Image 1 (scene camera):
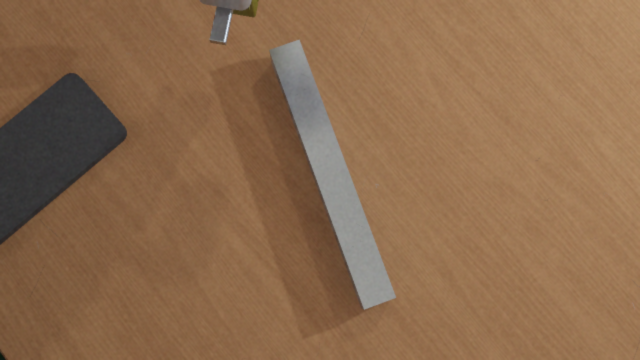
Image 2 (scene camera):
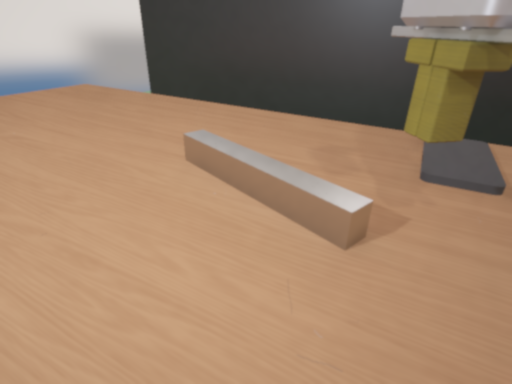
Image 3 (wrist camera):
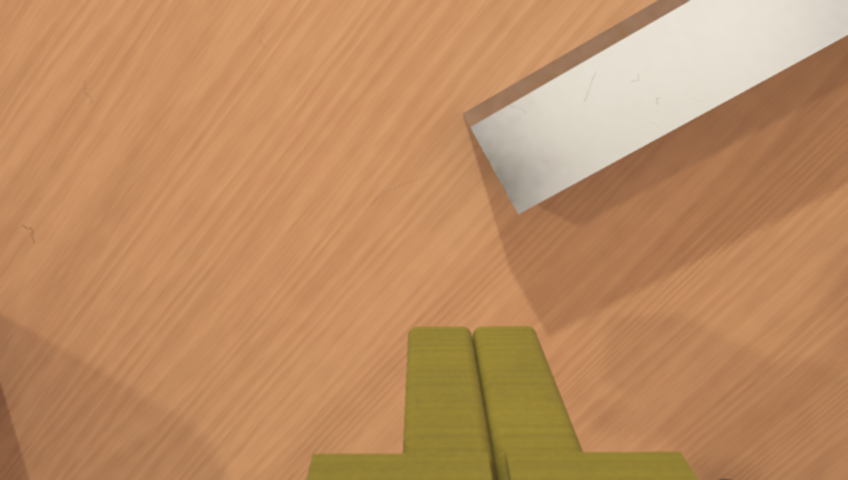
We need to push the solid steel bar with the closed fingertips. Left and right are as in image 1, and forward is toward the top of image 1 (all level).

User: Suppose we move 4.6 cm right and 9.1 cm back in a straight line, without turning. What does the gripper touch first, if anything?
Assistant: Nothing
